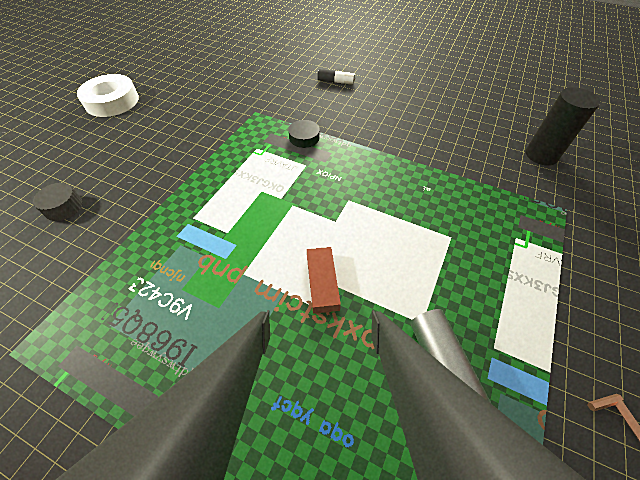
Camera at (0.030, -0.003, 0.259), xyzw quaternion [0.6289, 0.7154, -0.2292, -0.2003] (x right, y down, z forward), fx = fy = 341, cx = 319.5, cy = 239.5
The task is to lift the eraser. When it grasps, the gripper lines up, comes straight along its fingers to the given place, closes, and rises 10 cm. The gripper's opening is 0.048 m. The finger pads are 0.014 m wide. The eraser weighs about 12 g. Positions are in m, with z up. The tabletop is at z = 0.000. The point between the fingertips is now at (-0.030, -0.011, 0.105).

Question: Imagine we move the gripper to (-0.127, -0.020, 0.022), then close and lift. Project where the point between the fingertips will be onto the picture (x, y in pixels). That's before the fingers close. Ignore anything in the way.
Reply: (324, 251)

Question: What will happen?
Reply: The fingers miss it, and close on air.

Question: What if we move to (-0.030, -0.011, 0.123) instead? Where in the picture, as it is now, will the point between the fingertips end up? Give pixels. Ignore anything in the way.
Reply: (320, 308)

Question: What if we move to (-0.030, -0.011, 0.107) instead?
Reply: (320, 322)

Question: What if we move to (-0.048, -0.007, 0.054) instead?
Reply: (330, 329)

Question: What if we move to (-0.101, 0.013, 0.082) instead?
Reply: (372, 238)

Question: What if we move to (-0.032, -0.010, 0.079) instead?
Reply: (321, 340)

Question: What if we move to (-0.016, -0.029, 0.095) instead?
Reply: (279, 357)

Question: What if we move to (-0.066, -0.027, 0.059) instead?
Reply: (302, 295)

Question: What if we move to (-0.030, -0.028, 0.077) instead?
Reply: (288, 340)
